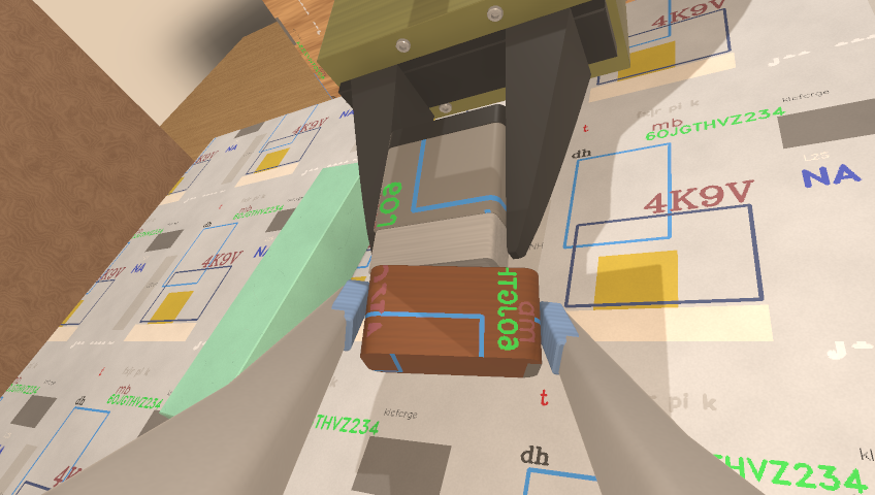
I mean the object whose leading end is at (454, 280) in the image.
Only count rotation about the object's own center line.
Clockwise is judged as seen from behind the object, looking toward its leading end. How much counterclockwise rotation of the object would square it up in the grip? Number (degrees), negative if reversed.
-7
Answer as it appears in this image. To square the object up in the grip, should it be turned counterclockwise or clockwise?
clockwise
